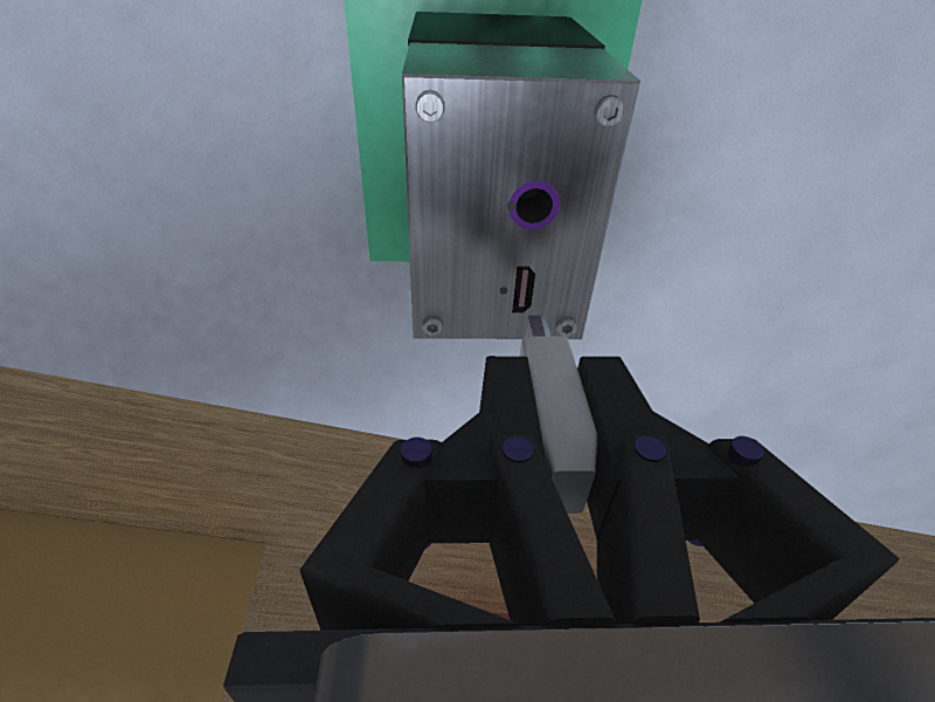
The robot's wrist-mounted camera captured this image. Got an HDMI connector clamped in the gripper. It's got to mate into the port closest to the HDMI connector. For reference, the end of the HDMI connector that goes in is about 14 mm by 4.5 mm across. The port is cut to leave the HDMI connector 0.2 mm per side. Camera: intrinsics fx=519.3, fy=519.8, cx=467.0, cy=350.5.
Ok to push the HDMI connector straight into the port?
Yes. It's lined up and straight, so push it straight in.
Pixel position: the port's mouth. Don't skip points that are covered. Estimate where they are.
(523, 290)
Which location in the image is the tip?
(534, 339)
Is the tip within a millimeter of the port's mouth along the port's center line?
No
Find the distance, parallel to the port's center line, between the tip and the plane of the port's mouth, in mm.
20.3 mm
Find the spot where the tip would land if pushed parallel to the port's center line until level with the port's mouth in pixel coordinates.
(524, 289)
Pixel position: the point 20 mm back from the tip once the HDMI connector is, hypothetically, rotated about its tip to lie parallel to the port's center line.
(547, 402)
